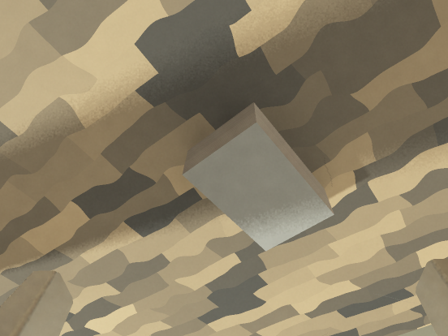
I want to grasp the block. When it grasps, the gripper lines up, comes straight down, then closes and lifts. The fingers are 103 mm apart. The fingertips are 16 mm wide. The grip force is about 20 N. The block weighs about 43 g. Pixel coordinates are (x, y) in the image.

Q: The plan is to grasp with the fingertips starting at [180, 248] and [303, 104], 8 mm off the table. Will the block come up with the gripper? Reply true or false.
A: true
